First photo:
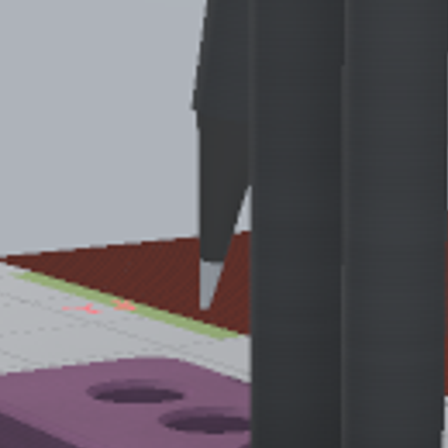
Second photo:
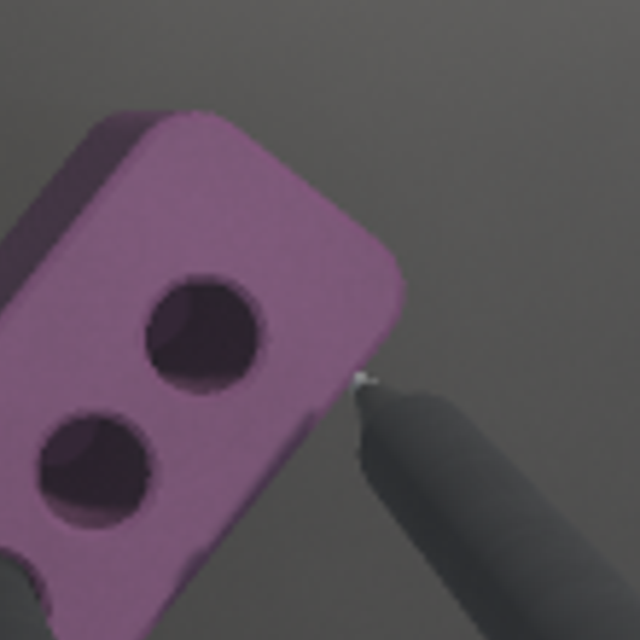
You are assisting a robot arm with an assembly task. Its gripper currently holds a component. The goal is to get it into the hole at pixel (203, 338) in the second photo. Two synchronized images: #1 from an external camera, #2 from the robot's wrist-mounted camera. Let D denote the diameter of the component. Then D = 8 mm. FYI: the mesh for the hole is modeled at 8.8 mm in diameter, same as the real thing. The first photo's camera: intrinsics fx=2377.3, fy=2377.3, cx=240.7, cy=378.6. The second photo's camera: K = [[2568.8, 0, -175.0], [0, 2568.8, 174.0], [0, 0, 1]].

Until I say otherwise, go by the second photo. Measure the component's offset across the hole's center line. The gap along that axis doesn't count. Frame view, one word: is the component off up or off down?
down
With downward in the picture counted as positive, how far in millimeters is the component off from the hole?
+2.4 mm
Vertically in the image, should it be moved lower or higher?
Higher
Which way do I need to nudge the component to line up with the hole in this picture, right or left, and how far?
Left, 10.5 mm
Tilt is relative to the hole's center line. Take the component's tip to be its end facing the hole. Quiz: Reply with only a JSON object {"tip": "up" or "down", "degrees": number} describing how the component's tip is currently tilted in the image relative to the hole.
{"tip": "up", "degrees": 9}
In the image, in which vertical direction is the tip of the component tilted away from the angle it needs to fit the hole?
Up
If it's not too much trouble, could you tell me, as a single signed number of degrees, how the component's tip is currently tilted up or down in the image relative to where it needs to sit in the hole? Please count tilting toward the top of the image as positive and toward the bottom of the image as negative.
+9°
